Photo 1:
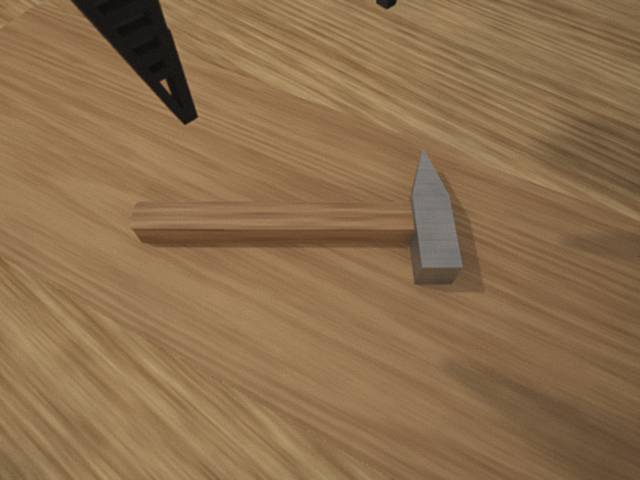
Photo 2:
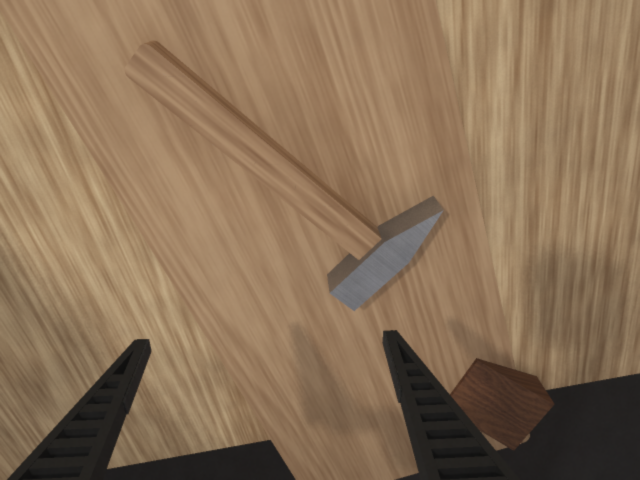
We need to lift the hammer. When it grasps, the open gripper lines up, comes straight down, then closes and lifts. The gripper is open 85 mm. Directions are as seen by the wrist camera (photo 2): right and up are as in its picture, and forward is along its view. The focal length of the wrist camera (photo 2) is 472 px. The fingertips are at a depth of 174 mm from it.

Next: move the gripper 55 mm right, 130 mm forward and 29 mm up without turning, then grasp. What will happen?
It's held firmly, and lifts cleanly.
